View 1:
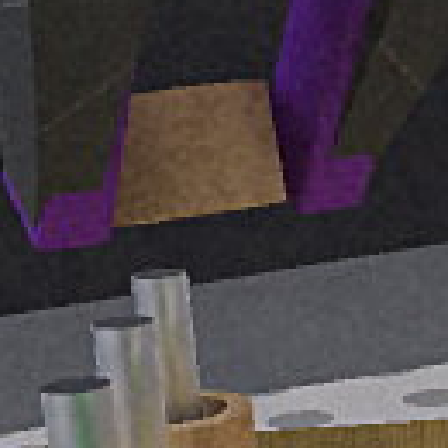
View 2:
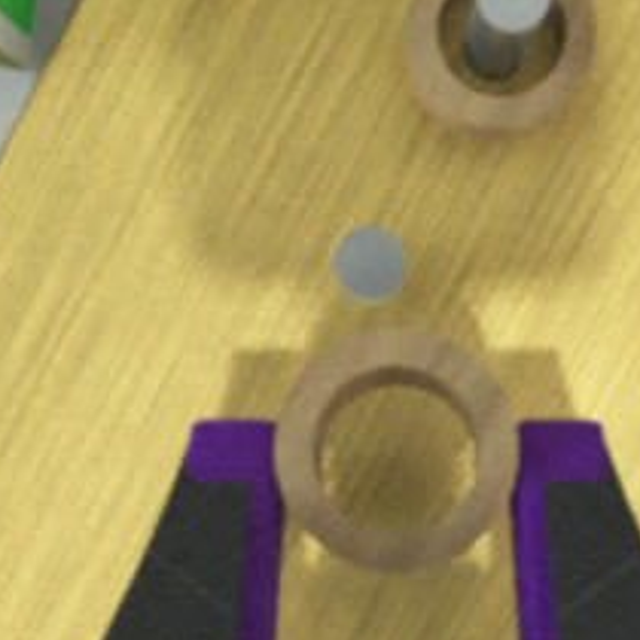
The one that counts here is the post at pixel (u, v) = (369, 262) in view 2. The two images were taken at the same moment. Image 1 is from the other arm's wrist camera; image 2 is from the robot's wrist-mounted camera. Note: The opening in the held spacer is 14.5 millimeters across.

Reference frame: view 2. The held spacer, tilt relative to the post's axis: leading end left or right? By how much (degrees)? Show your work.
Leading end at (397, 462)
10 mm back along its center line: (396, 452)
If it were straight, that would be at (397, 470)
The difference has a component of 1.3 px left
At about 11.34 px/mm, that's 1.3 / 11.34 = 0.1 mm
Its top leans asin(0.1 / 10) = 1° that way, so its leading end points right
Answer: 1° right
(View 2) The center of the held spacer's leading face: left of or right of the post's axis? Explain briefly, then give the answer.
Leading end at (397, 462), post at (369, 262)
Gap along the axis ≈ 14.5 mm
Pushed straight on, it lands at (397, 452)
Its miss has a component of 28.0 px right
Scale that way ≈ 9.79 px/mm
Offset = 28.0 / 9.79 = 2.9 mm
Answer: right
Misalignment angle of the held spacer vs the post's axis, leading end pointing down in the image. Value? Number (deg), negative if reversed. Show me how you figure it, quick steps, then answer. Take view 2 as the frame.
Leading end at (397, 462)
10 mm back along its center line: (396, 452)
If it were straight, that would be at (397, 470)
The difference has a component of 17.7 px up in the image
At about 11.33 px/mm, that's 17.7 / 11.33 = 1.6 mm
Its top leans asin(1.6 / 10) = 9° that way, so its leading end points down in the image
Answer: 9
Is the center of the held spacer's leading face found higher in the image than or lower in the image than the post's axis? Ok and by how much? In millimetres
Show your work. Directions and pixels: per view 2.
Leading end at (397, 462), post at (369, 262)
Gap along the axis ≈ 14.5 mm
Pushed straight on, it lands at (397, 452)
Its miss has a component of 190.3 px down in the image
Scale that way ≈ 9.84 px/mm
Offset = 190.3 / 9.84 = 19.3 mm
Answer: 19.3 mm lower
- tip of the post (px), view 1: (122, 322)
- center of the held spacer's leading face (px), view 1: (190, 215)
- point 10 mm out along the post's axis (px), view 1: (111, 238)
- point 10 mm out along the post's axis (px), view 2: (367, 257)
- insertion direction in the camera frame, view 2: [0.00, -0.11, 0.99]
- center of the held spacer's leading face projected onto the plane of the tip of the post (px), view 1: (205, 345)
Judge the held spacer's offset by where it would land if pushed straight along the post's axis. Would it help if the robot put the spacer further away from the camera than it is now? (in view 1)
Yes
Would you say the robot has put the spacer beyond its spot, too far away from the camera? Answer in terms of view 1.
No
